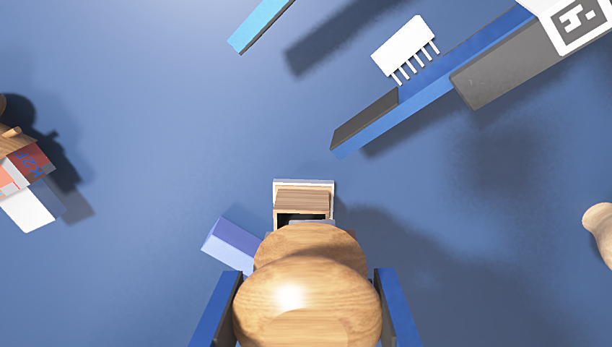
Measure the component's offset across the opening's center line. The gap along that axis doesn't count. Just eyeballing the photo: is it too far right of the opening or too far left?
It's too far right.

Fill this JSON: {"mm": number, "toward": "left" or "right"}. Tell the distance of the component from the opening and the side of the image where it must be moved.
{"mm": 7, "toward": "left"}

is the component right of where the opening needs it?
yes

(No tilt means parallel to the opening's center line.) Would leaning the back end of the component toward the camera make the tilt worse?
Yes

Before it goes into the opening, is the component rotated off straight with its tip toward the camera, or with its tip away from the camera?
It's rotated with its tip away from the camera.

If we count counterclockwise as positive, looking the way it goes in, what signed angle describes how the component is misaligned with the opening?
3°

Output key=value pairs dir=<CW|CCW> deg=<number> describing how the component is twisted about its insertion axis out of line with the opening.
dir=CCW deg=3

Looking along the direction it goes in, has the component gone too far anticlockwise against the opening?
Yes

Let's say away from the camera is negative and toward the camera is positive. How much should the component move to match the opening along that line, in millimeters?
-5 mm
